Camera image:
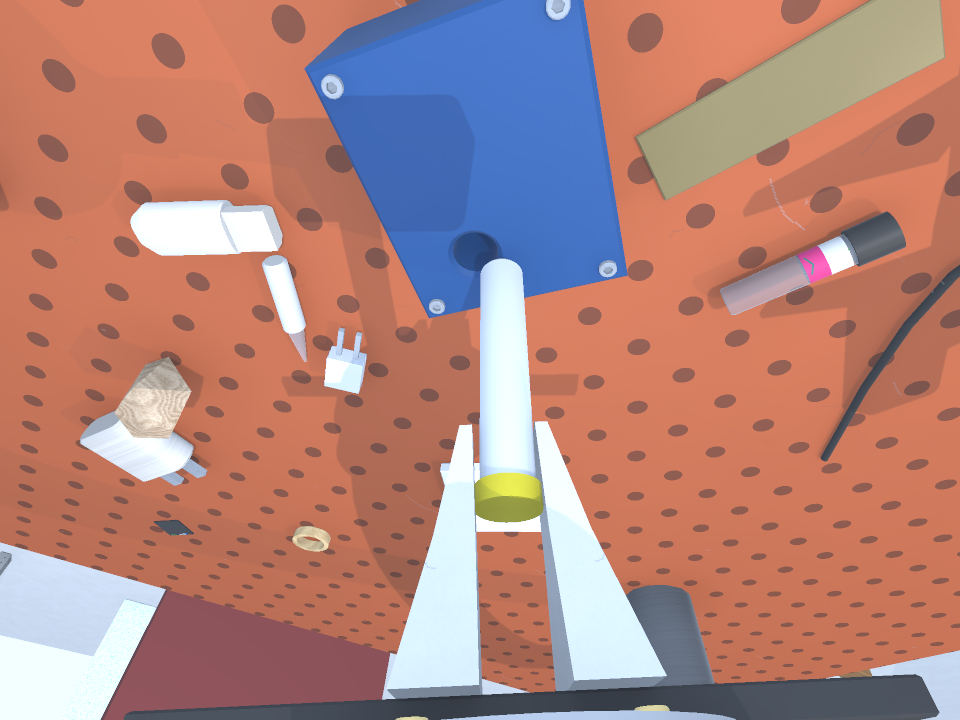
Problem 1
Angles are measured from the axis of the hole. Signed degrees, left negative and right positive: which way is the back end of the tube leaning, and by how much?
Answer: +5°
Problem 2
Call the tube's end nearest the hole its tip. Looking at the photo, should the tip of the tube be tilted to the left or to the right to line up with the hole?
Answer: To the right.
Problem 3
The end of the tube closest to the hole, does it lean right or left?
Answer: It leans left.
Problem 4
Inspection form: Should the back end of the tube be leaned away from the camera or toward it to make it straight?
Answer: The back end should be leaned 8° toward the camera.
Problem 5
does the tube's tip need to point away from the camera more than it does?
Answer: yes
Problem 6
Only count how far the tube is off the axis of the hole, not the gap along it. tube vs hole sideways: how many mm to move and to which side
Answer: 8.6 mm, left
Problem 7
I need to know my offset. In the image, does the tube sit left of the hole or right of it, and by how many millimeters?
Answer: Right of it, 8.6 mm
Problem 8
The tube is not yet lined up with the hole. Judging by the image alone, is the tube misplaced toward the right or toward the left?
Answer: Toward the right
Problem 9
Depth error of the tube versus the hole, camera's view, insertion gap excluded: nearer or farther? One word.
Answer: farther
